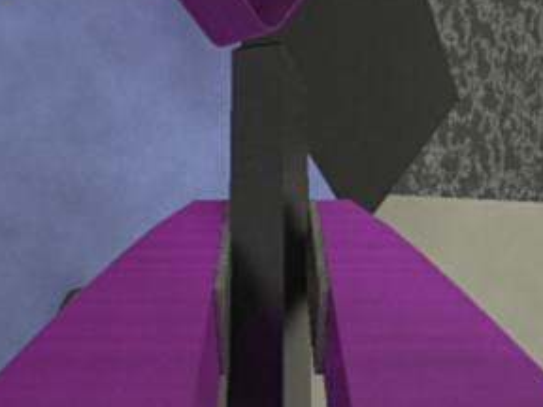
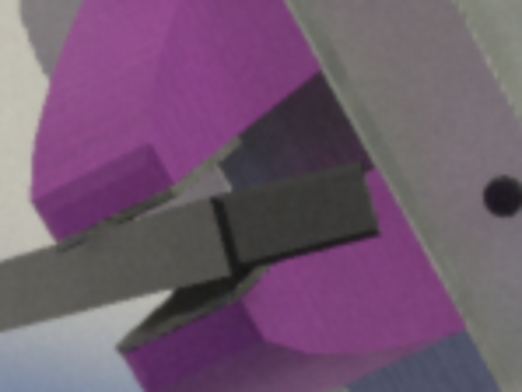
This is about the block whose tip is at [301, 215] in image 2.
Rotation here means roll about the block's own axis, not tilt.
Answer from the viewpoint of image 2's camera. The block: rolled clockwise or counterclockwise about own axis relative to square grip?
Clockwise

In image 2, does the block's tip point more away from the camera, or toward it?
Toward

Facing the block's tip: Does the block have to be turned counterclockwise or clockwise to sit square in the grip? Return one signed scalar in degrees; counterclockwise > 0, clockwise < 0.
+16

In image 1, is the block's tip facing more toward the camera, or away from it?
Away

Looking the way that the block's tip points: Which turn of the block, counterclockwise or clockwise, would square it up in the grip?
Clockwise

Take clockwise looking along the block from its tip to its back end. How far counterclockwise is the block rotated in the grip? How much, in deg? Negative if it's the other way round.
-16
